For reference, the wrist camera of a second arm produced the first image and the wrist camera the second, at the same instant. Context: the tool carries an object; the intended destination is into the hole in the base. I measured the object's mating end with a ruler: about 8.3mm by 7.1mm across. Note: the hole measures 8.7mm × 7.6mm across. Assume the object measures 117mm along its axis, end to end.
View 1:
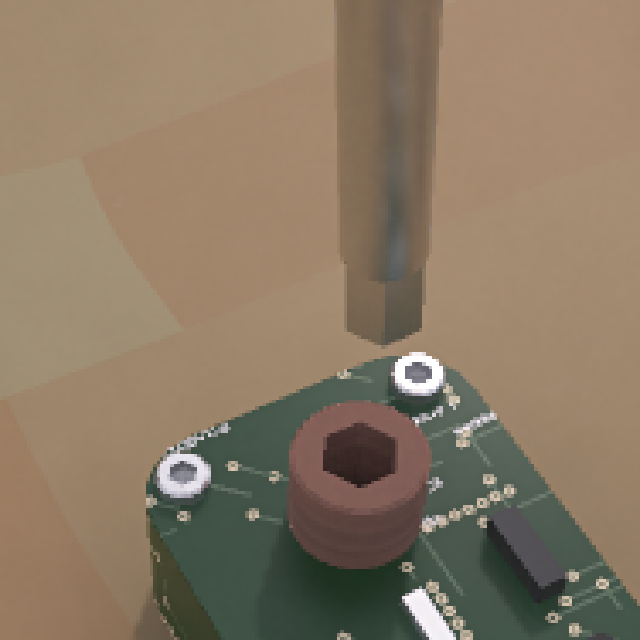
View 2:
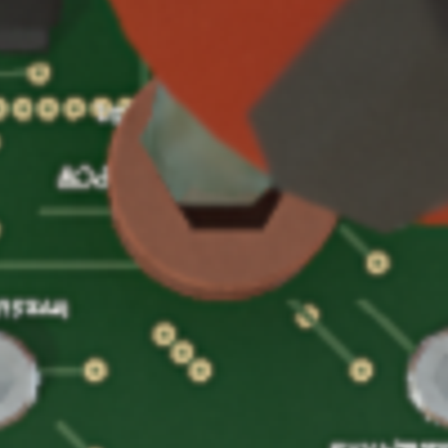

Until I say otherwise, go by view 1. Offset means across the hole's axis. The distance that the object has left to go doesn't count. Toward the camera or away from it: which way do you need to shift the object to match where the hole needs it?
Toward

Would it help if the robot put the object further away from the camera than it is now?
No

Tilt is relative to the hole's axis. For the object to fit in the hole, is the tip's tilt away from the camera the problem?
Yes

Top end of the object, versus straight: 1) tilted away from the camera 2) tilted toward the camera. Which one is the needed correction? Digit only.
1

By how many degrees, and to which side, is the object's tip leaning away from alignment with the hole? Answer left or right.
3 degrees, right

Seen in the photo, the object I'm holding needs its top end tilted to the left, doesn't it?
No

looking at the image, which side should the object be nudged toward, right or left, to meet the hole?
left

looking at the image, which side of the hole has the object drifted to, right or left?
right

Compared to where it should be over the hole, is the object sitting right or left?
right
